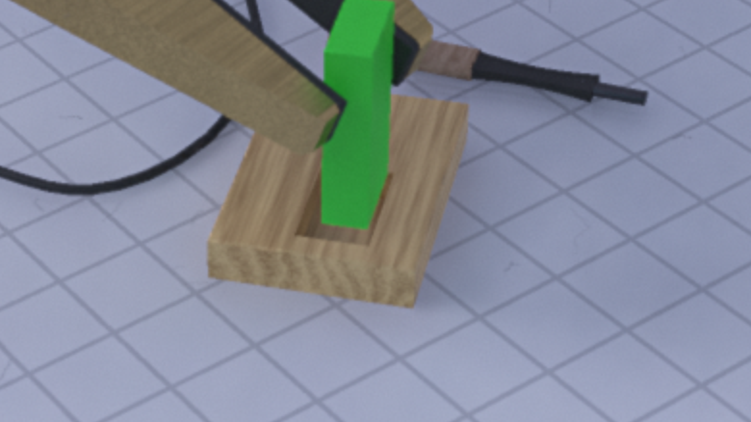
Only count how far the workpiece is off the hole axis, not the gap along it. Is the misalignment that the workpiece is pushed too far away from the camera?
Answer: No
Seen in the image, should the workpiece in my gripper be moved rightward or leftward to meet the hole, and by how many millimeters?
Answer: Leftward, 1.9 mm
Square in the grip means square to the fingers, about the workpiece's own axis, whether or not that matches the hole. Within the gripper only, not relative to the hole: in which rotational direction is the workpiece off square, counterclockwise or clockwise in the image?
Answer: Counterclockwise
